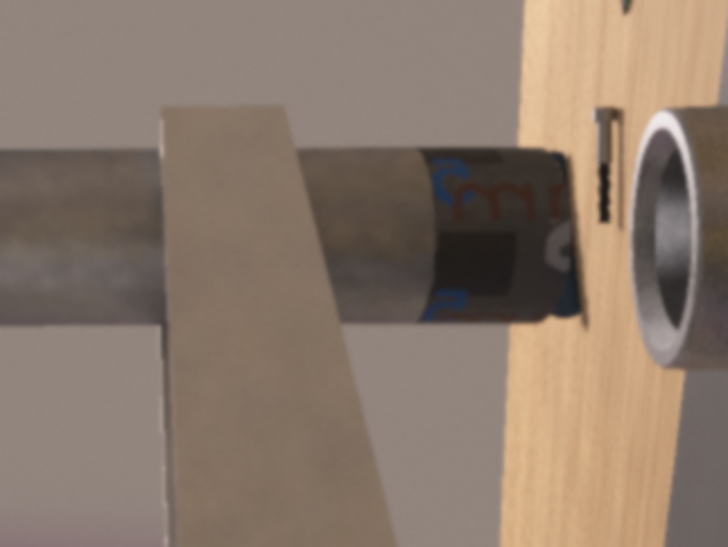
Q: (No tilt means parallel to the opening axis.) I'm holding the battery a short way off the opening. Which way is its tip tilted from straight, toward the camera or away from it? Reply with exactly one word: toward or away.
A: away

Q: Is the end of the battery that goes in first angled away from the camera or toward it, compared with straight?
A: away

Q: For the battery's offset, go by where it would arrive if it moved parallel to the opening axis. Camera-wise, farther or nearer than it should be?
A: Nearer

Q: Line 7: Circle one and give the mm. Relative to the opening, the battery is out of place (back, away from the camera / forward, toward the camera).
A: Forward, toward the camera, 1.5 mm

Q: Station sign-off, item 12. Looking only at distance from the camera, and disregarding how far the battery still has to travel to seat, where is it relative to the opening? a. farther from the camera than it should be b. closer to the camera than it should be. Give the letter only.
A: b
